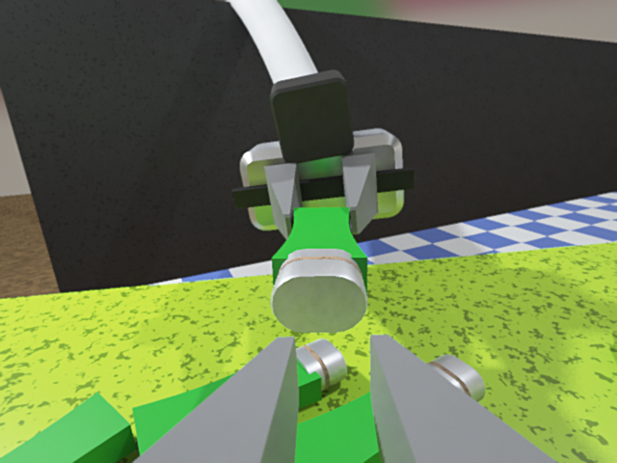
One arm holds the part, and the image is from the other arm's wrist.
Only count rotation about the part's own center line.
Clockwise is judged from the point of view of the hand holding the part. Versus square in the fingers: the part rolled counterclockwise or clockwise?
Counterclockwise
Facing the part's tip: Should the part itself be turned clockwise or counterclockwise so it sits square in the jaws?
Counterclockwise
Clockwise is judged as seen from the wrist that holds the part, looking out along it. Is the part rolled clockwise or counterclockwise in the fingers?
Counterclockwise
